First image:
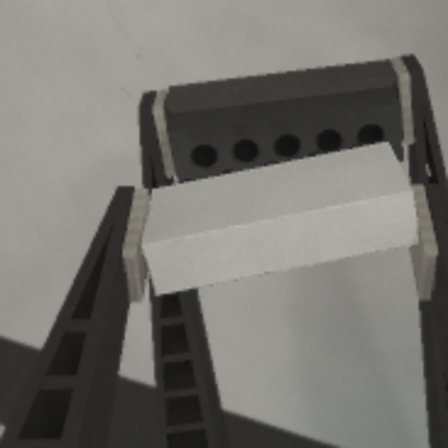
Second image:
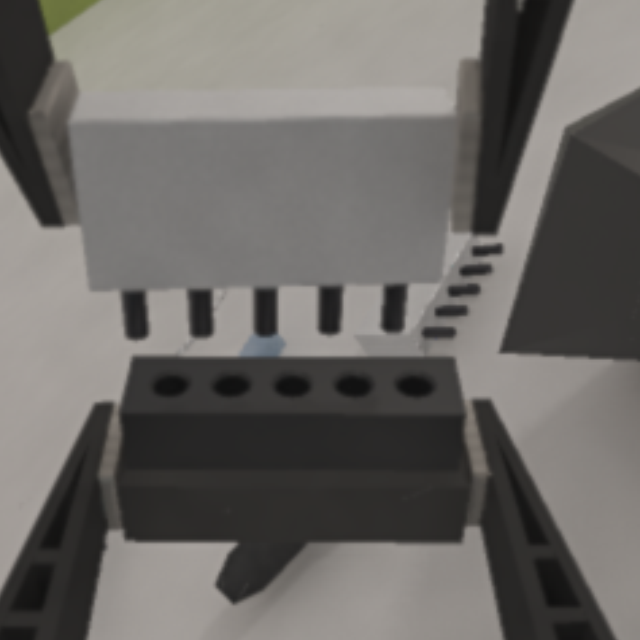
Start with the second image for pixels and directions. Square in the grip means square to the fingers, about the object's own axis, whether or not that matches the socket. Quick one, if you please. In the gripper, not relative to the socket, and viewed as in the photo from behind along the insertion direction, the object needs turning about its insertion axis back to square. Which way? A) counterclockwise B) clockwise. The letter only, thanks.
B

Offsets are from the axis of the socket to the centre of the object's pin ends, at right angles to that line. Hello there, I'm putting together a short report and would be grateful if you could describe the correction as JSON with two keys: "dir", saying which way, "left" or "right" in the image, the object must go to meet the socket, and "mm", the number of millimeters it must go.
{"dir": "right", "mm": 3}

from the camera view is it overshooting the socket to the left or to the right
to the left

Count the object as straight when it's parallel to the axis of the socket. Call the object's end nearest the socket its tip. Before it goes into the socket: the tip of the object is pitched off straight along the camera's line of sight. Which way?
Toward the lens

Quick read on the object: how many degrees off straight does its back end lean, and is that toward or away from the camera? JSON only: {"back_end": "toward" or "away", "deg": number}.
{"back_end": "away", "deg": 2}

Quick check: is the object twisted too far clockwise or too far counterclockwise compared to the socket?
counterclockwise

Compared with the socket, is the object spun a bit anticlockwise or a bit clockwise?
anticlockwise
